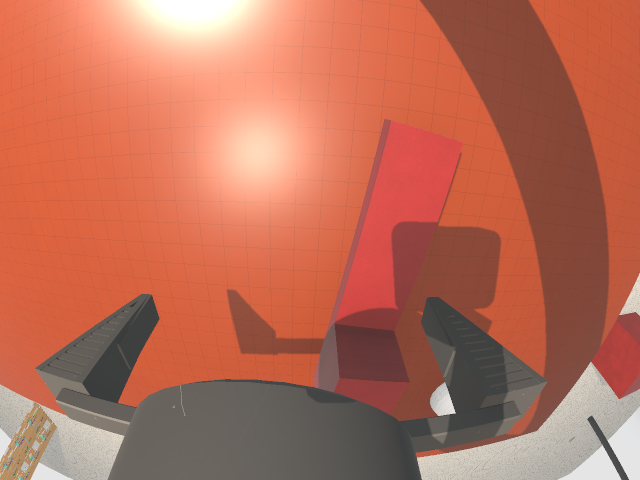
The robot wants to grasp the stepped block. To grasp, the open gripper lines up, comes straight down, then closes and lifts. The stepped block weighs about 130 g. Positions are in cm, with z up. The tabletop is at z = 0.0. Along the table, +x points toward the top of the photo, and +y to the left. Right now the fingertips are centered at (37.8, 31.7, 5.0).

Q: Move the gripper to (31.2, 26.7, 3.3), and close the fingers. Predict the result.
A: It's held firmly, and lifts cleanly.

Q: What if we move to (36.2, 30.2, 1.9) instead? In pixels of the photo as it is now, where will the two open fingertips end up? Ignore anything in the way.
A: (217, 294) and (429, 293)

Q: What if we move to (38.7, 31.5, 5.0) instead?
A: (154, 287) and (432, 290)
